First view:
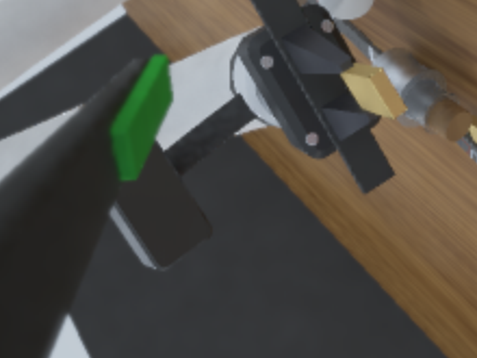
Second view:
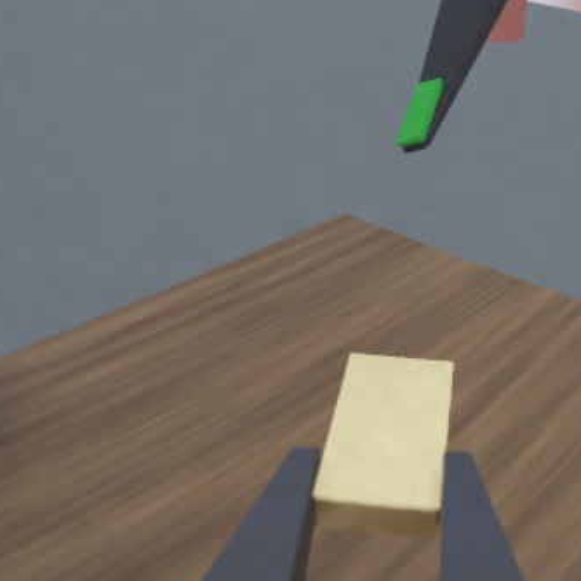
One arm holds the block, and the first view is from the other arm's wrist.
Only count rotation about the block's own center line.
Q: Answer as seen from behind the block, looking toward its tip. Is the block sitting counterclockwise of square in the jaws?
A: No
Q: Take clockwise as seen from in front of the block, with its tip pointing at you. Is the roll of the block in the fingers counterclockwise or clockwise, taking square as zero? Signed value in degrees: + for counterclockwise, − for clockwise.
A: +3
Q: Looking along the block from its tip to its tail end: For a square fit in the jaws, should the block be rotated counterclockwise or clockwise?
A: Clockwise
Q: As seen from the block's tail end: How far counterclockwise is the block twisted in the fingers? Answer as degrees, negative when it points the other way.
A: -3
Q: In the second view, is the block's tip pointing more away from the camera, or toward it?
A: Away
